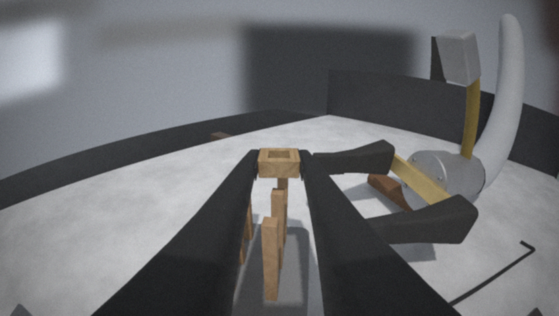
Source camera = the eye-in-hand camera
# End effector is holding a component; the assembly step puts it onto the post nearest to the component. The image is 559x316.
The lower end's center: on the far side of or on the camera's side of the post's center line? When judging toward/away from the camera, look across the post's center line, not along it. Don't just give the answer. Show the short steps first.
Lower end at (278, 169), post at (277, 190)
Gap along the axis ≈ 10.4 mm
Pushed straight on, it lands at (278, 185)
Its miss has a component of 4.7 px away from the camera
Scale that way ≈ 0.86 px/mm
Offset = 4.7 / 0.86 = 5.5 mm
Answer: Far side
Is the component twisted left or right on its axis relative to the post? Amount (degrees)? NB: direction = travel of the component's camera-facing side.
Right, 7°
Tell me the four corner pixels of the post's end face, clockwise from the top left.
(273, 187), (283, 188), (282, 193), (271, 193)
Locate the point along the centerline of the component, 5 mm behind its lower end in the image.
(278, 161)
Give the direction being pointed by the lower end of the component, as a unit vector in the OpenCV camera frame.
[-0.01, 0.93, 0.37]
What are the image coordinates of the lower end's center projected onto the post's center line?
(278, 174)
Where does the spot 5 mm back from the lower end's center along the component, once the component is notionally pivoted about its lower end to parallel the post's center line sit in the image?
(278, 161)
